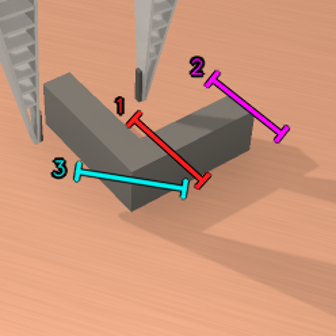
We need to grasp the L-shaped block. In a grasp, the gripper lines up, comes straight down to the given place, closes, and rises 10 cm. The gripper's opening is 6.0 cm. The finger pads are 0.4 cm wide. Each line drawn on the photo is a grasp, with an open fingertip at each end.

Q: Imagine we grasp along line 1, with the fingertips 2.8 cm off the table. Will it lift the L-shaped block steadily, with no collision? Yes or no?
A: Yes
